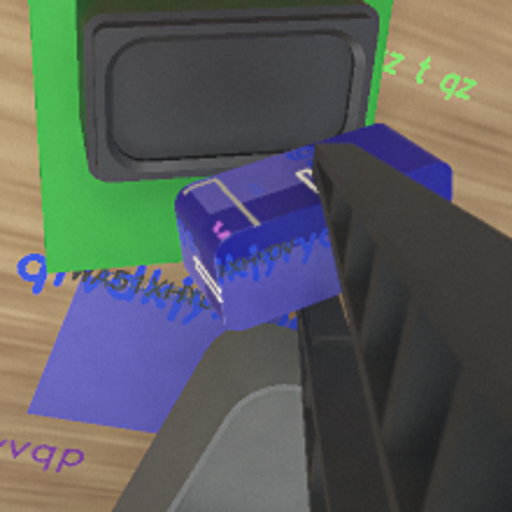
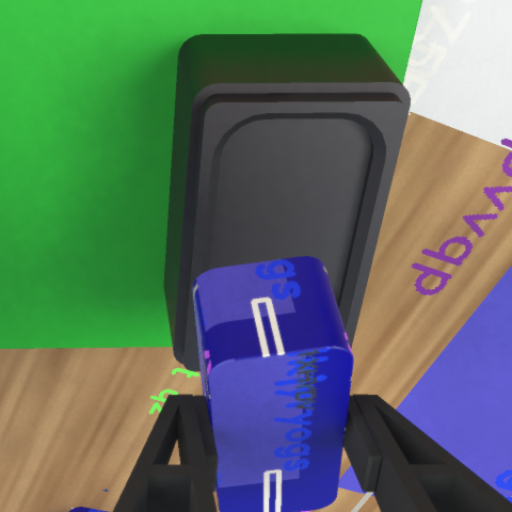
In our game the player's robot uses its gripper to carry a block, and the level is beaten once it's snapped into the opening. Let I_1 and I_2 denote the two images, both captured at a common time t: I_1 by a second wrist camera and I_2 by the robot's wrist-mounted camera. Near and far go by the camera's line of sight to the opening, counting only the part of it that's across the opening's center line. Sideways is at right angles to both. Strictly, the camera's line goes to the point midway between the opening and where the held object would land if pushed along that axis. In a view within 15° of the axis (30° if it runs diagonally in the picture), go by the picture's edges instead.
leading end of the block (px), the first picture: x=289, y=198
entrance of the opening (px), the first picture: x=236, y=102
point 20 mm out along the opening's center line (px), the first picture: x=259, y=139
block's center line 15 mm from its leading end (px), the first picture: x=326, y=233
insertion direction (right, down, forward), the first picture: [-0.17, -0.46, 0.87]
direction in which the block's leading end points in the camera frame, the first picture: [-0.35, -0.42, 0.84]
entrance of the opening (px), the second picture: x=283, y=251
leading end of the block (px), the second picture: x=259, y=355
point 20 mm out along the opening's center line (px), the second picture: x=303, y=306
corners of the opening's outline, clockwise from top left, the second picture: x=225, y=123, x=384, y=122, x=331, y=356, x=201, y=358
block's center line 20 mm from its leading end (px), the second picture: x=278, y=443
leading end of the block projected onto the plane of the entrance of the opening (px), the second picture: x=236, y=270
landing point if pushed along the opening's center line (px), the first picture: x=252, y=138
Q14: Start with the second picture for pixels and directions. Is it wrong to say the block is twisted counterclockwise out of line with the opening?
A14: No
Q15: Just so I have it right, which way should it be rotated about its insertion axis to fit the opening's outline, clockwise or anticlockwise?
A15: Clockwise
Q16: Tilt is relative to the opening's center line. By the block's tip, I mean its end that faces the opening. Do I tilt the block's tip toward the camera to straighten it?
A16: No.
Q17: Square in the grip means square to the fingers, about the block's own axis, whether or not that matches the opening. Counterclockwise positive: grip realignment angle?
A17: -9°
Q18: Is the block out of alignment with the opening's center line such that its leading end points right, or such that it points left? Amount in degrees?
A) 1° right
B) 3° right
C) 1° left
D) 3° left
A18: B
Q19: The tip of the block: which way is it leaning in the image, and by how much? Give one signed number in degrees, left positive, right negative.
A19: -3°
